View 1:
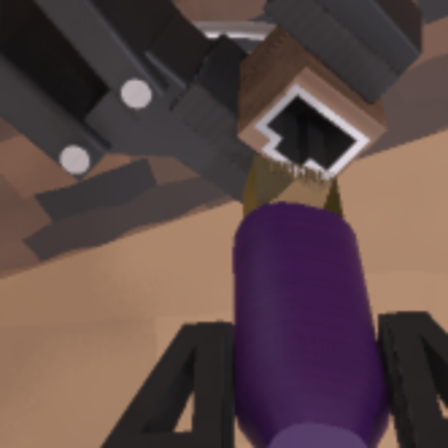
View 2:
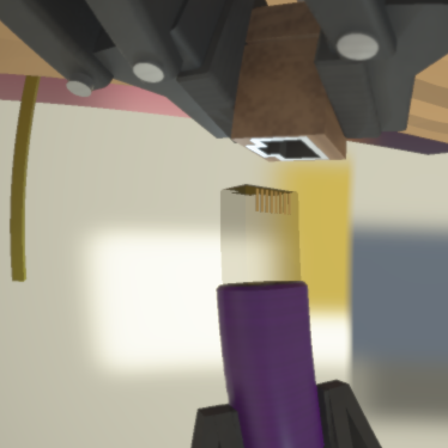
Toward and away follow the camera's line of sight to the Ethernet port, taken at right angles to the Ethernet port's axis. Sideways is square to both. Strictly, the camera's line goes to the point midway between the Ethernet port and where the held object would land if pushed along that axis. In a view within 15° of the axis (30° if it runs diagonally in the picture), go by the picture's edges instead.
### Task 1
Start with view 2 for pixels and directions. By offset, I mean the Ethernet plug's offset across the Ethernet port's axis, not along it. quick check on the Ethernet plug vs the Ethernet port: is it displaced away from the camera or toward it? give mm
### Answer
away from the camera, 2 mm

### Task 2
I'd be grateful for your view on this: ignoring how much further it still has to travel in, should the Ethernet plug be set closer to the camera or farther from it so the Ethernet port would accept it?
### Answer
closer

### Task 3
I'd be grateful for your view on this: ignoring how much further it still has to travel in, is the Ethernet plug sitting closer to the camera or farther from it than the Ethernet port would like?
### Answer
farther

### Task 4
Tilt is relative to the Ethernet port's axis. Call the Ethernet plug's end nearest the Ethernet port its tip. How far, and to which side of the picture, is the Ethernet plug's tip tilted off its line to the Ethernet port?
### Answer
2.9° to the left

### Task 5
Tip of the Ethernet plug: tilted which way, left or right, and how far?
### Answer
2.9° to the left

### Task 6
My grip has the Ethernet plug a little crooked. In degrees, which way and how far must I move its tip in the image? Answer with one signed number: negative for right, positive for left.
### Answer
-2.9°

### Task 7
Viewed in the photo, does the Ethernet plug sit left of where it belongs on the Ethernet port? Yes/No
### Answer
Yes

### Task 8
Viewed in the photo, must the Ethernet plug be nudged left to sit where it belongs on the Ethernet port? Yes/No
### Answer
No

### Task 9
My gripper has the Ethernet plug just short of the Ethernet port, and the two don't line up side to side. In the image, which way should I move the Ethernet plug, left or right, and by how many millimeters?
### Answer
Right, 5 mm
